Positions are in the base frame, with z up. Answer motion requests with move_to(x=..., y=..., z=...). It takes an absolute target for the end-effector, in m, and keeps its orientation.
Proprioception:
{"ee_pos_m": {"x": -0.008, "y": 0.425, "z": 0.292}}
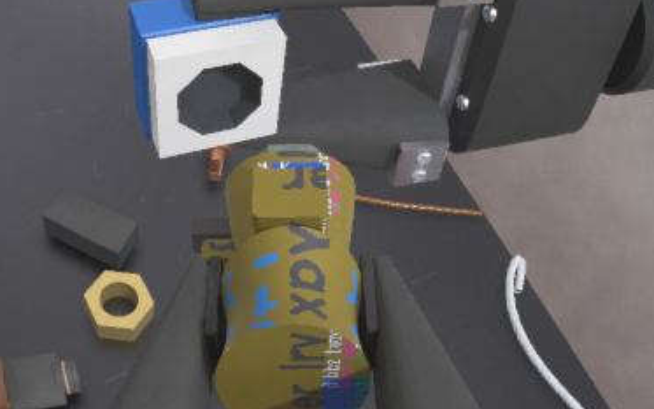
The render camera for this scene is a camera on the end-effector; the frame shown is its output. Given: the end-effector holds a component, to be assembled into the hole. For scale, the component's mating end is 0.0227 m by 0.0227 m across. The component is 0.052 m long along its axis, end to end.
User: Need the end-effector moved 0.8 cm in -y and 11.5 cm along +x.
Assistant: move_to(x=0.107, y=0.417, z=0.292)
